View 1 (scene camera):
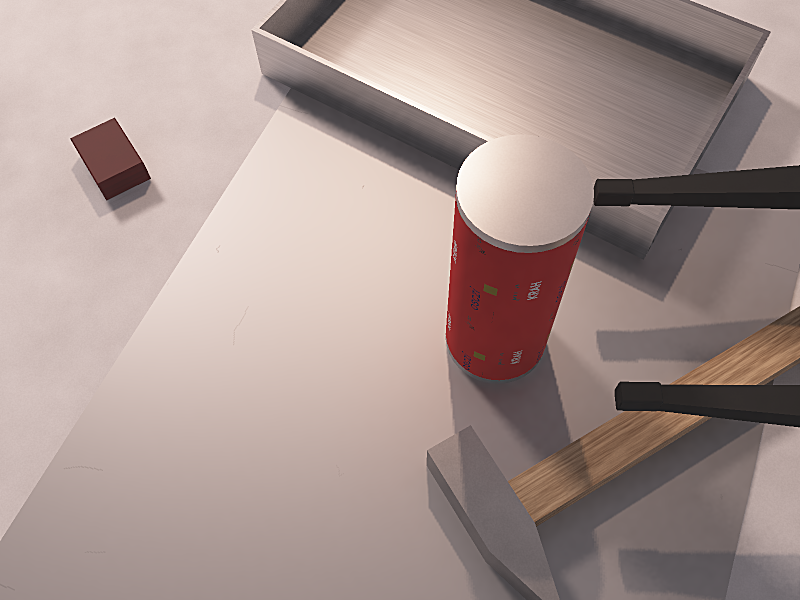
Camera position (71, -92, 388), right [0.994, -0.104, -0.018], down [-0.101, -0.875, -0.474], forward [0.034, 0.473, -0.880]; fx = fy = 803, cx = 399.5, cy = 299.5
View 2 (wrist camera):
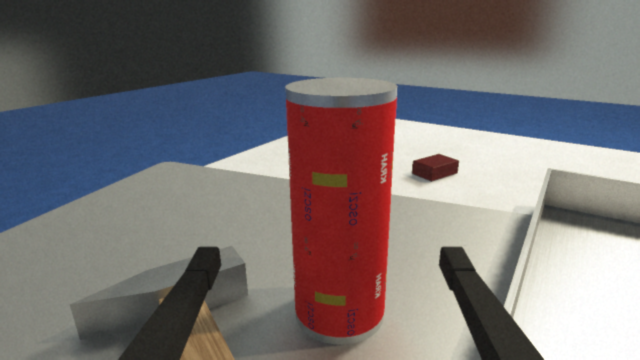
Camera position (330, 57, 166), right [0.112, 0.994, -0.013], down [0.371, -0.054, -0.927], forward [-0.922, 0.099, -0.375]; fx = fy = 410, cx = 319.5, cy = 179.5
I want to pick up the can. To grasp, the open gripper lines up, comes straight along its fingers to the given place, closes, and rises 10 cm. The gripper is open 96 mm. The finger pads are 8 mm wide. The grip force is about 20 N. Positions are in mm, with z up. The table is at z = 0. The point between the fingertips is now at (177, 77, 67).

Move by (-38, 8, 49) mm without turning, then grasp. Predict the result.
It's held firmly, and lifts cleanly.
